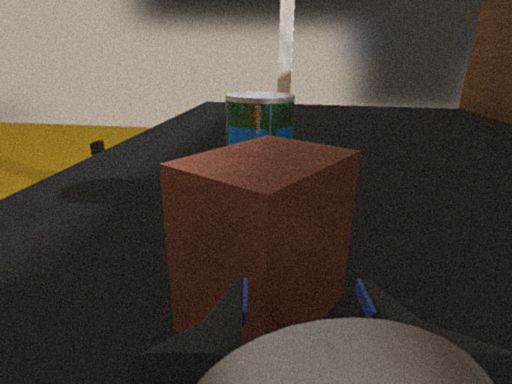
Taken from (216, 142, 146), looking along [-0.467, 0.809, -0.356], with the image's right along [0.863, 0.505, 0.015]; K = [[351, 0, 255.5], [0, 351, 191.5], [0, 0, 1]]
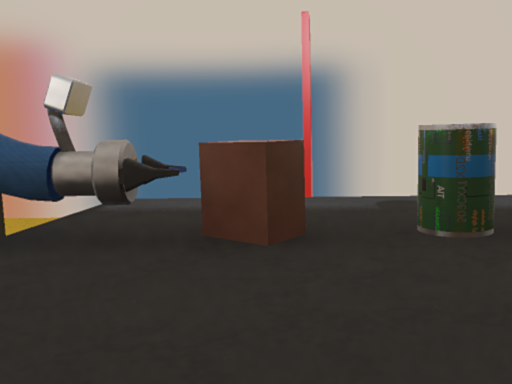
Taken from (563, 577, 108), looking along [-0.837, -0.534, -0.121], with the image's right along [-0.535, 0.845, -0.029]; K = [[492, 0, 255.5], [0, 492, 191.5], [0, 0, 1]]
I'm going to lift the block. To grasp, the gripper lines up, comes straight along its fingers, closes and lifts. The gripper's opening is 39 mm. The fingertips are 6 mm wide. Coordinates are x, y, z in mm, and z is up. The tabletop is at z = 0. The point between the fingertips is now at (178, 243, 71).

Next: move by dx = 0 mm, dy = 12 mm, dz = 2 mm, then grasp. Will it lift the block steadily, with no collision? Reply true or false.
false

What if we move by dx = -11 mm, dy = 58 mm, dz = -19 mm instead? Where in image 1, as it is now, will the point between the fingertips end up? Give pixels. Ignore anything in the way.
(323, 252)

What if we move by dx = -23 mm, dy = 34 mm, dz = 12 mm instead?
(287, 208)

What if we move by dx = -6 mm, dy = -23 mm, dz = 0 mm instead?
(255, 316)

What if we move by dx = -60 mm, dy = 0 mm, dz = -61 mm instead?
(183, 348)
